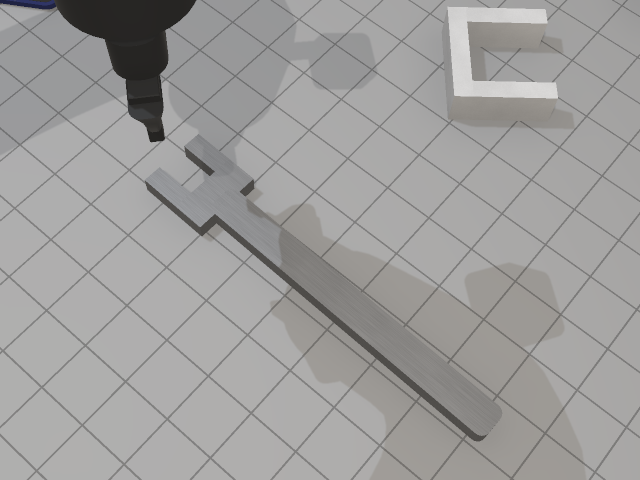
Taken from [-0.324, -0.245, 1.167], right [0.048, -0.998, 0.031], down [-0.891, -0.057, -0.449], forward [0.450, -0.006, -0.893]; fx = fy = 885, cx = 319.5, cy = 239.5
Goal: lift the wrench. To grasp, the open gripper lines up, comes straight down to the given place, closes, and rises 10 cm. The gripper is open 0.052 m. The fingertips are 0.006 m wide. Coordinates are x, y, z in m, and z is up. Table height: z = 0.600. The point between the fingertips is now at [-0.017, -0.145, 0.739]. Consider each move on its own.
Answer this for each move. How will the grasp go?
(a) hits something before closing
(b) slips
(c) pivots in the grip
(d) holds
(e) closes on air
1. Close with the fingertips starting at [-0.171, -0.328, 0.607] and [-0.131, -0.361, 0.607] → c
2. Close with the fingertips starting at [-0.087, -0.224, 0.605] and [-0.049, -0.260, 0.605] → d
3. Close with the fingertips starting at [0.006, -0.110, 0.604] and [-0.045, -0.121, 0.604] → e
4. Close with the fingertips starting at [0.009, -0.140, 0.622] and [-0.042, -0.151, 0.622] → e
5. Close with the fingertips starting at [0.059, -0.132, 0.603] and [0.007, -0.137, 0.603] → a
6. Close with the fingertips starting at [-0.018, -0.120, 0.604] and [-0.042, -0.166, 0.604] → b
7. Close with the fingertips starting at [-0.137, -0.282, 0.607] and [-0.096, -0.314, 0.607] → c
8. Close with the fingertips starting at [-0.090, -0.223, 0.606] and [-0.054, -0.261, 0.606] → d
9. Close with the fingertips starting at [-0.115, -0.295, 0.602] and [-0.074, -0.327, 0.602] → a
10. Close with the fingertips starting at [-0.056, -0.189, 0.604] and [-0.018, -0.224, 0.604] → c
